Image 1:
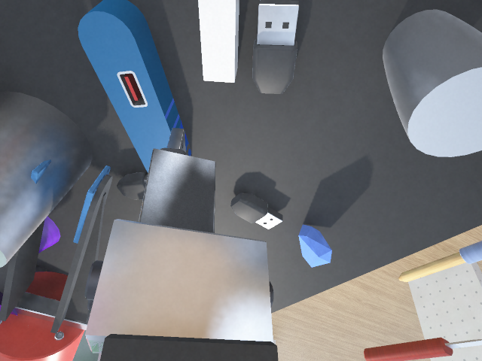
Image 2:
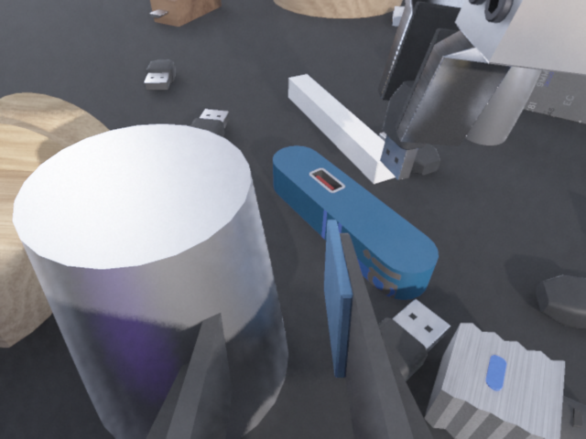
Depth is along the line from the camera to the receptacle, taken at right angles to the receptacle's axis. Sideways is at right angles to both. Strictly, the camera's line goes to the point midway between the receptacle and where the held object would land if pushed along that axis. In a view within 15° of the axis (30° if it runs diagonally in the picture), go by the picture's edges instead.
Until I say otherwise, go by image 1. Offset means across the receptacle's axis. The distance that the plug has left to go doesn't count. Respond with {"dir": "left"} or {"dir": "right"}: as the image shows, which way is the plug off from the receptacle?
{"dir": "right"}

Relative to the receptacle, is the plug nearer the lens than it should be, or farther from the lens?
Farther

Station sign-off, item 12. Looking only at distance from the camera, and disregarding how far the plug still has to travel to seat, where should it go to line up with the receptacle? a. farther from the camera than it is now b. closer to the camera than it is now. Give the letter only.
b

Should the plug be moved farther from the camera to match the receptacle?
No

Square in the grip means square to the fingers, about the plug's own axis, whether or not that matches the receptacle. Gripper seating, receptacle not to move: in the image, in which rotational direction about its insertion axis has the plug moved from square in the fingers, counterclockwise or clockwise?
Counterclockwise

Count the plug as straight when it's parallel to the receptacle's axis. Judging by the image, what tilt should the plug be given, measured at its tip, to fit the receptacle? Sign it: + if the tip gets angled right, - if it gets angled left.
4°

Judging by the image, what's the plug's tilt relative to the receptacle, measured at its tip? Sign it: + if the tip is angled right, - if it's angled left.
-4°

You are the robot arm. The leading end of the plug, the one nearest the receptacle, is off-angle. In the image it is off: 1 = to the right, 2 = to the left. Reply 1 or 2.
2

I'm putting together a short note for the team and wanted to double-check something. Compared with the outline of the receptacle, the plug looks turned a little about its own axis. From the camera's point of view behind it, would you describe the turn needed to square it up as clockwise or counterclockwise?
Counterclockwise

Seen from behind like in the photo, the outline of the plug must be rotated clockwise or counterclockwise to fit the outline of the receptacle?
counterclockwise

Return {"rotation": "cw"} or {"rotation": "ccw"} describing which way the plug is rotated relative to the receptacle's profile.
{"rotation": "cw"}
